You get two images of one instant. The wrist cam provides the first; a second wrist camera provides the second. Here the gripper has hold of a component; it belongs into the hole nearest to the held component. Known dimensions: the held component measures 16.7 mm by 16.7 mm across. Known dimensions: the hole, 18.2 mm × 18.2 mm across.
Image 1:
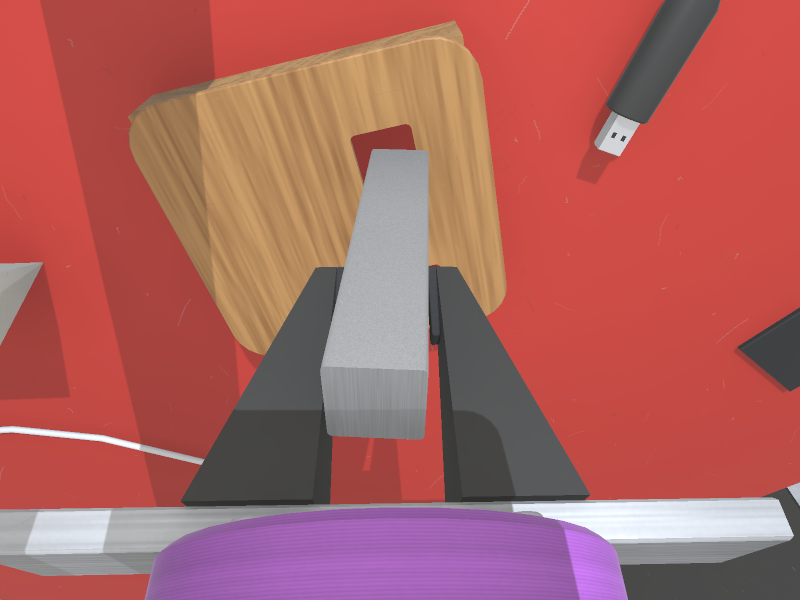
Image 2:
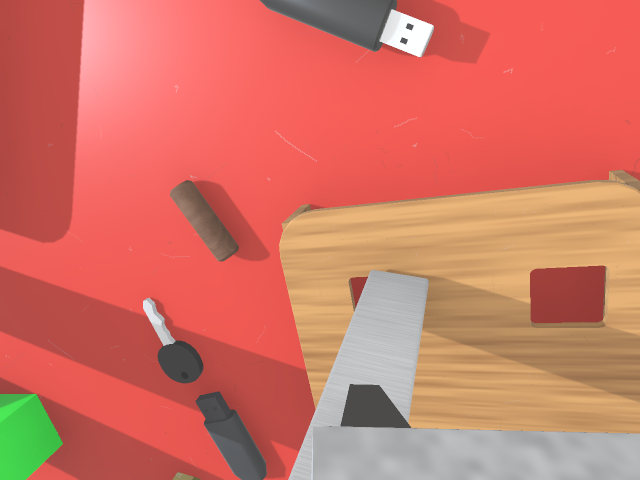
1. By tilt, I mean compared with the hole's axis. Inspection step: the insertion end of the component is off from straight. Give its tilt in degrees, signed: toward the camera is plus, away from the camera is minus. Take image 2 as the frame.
4°

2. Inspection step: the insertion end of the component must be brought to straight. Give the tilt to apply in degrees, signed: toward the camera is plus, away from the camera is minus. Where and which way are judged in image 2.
-4°

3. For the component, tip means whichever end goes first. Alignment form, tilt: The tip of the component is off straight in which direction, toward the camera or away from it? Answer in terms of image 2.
The tip is off straight by 4° toward the camera.

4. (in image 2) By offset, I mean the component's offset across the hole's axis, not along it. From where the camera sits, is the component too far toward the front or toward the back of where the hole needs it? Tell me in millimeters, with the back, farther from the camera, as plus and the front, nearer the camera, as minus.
-4 mm

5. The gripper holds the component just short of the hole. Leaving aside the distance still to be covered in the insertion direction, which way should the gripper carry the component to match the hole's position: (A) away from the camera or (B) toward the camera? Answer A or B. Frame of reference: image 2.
A

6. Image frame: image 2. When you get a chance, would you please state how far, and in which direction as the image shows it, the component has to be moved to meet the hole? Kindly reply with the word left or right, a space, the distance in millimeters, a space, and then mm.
left 4 mm

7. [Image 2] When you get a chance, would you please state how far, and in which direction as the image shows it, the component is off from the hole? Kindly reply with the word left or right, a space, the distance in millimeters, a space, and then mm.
right 4 mm

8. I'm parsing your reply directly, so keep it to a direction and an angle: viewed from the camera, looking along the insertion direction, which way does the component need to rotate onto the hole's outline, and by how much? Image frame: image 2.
counterclockwise 13°
